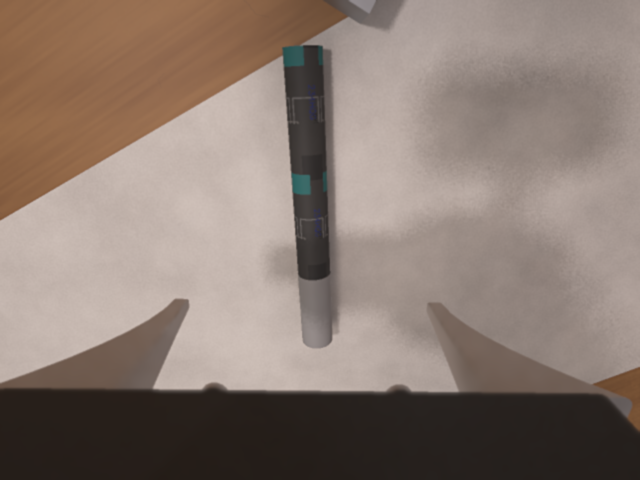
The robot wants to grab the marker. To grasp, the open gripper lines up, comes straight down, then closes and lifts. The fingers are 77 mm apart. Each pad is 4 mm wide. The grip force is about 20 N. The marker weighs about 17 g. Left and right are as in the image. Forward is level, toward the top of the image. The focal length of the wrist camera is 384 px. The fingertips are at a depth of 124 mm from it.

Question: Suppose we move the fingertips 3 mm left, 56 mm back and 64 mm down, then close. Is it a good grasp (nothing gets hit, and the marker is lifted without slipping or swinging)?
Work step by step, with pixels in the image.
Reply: Open fingertips: (232, 329) and (376, 331)
Their height above the table: 6 mm
Way in: clear.
The fingers overlap it by 10 mm from their tips.
Width at the pads: 15 mm
Once gripped, the pads press on it head-on.
Weight: about 17 g
Center of mass: (311, 215), 65 mm horizontally from the middle of where it's gripped
The pads can hold that.
Answer: Yes

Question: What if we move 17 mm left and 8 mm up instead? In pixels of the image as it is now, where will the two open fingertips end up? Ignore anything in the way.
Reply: (125, 317) and (379, 321)

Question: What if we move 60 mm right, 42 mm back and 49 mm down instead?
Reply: (356, 321) and (513, 323)

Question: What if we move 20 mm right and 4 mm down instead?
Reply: (252, 297) and (482, 300)
